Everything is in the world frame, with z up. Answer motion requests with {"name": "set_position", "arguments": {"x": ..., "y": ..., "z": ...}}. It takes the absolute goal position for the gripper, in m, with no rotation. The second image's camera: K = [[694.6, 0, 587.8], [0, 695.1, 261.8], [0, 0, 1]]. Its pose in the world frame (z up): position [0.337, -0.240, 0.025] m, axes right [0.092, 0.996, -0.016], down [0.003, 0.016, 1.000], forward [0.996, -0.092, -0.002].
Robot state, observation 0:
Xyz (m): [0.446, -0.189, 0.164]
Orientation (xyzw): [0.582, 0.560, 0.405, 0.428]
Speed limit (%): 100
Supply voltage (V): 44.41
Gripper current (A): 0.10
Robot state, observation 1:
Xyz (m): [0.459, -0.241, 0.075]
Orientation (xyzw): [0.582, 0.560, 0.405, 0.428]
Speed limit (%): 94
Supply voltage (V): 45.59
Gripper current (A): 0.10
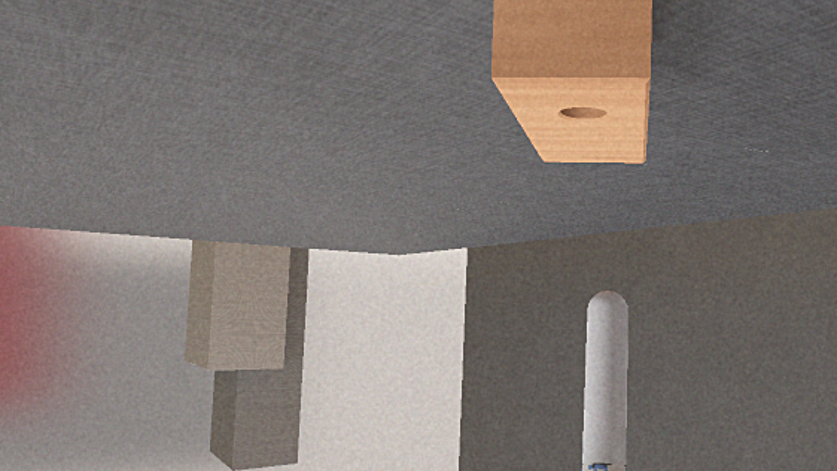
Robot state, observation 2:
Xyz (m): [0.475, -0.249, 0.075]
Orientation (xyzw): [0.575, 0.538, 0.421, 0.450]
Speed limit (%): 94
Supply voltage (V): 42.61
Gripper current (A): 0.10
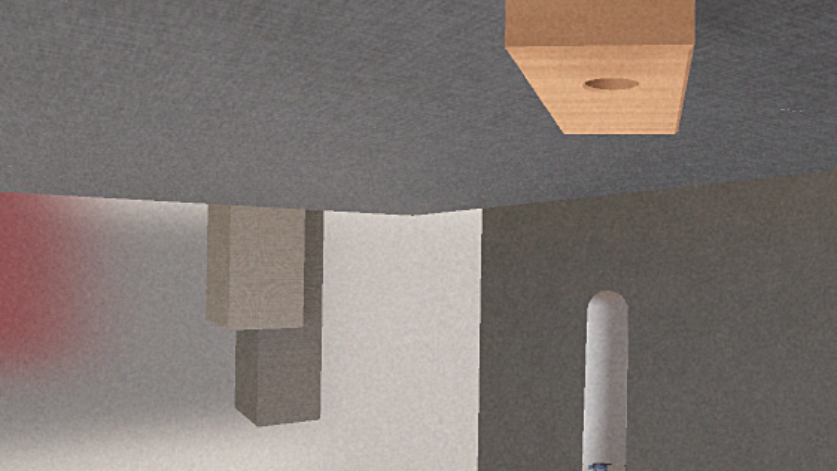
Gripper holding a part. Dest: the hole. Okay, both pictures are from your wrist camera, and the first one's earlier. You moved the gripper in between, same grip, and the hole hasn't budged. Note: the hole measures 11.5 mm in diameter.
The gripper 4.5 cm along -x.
{"name": "set_position", "arguments": {"x": 0.430, "y": -0.249, "z": 0.075}}
